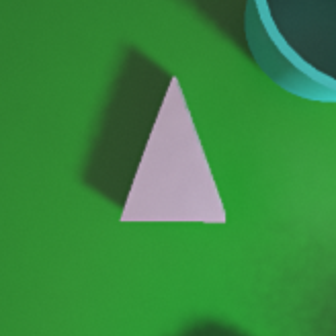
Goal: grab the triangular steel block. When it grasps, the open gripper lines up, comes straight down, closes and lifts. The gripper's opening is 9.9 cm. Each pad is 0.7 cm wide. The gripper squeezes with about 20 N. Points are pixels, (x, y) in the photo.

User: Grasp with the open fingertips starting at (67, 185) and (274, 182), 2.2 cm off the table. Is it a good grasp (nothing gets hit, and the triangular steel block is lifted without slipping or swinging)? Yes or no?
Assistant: No
